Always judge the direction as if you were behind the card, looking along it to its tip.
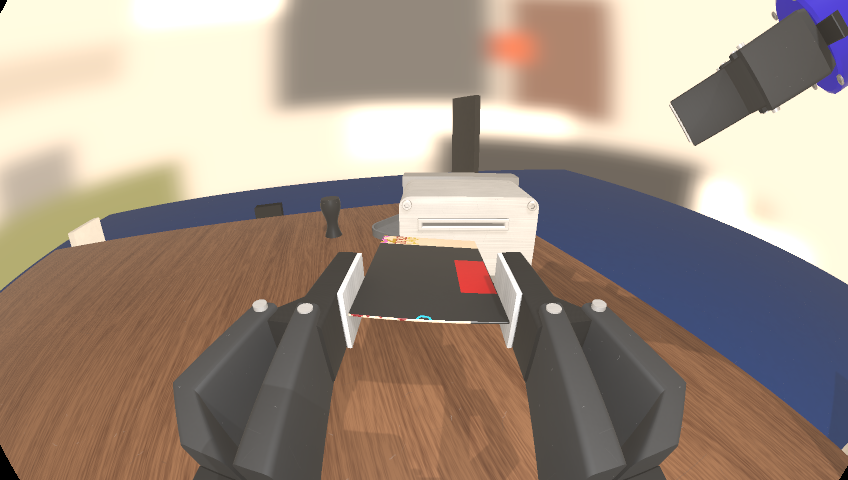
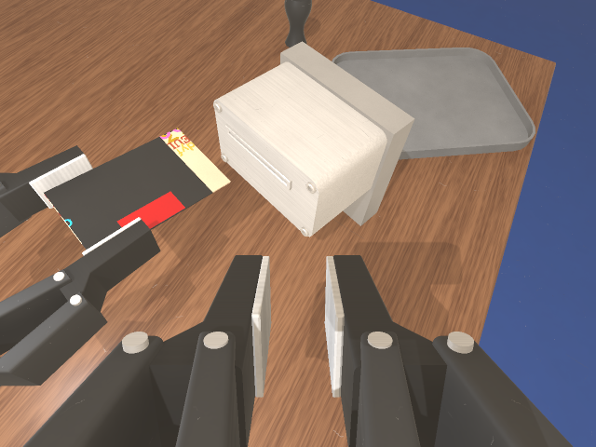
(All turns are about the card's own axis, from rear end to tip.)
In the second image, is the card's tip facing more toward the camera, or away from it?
Away
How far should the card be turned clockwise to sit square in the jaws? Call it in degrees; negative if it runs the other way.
-4
